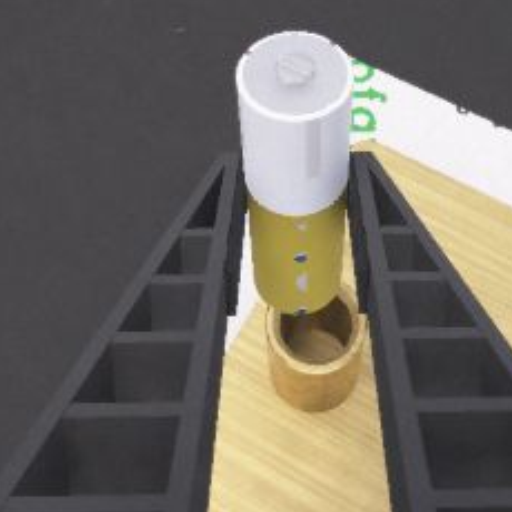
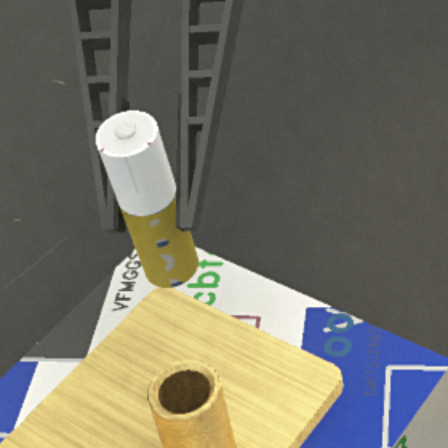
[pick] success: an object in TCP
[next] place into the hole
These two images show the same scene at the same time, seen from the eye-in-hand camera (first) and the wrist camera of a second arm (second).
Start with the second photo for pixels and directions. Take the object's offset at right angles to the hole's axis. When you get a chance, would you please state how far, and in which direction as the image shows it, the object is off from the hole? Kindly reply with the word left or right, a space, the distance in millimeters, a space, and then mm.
right 5.5 mm

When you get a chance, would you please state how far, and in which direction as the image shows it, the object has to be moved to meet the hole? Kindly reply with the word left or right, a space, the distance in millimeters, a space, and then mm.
left 5.5 mm

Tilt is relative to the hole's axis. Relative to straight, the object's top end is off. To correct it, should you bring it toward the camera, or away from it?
away

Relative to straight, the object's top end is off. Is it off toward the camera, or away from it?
toward

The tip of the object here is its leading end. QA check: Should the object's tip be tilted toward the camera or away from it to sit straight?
The tip should be tilted 7° toward the camera.

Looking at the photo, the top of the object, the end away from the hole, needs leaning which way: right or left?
right

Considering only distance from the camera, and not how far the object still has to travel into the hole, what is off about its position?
It is too far from the camera

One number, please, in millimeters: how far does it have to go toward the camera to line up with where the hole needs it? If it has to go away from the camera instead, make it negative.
+4.2 mm

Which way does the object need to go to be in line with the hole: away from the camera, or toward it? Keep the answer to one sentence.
It needs to go toward the camera.
